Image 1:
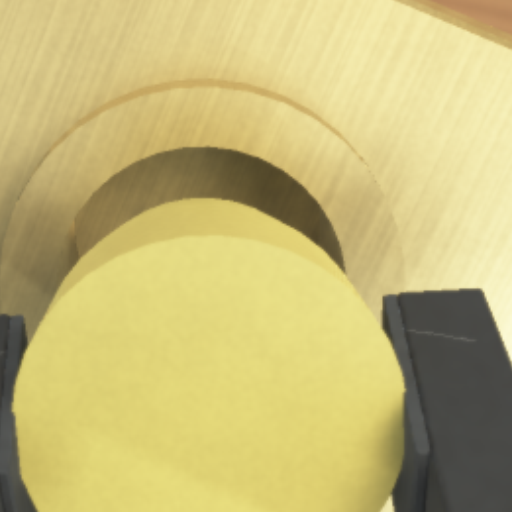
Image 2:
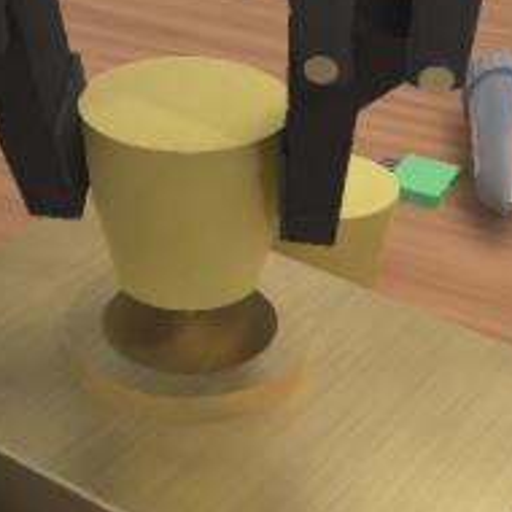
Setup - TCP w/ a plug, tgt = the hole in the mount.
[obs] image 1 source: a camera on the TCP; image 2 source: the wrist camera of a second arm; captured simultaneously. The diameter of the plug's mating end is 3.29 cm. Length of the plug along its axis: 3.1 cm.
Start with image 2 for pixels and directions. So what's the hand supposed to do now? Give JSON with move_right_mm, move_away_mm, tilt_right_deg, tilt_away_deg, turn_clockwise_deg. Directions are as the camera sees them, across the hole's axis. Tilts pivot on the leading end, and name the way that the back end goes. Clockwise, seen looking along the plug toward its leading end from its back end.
{"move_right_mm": 0.1, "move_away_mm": 0.2, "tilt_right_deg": 0, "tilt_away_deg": 0, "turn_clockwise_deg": 0}
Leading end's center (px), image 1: (201, 320)
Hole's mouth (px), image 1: (200, 288)
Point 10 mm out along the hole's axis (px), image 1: (201, 315)
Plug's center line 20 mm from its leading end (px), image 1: (205, 384)
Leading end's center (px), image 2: (188, 267)
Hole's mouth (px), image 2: (189, 320)
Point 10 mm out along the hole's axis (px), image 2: (189, 273)
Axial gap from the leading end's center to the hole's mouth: 11.4 mm
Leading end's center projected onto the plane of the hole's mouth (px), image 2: (189, 320)
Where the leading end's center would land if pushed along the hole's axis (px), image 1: (200, 290)
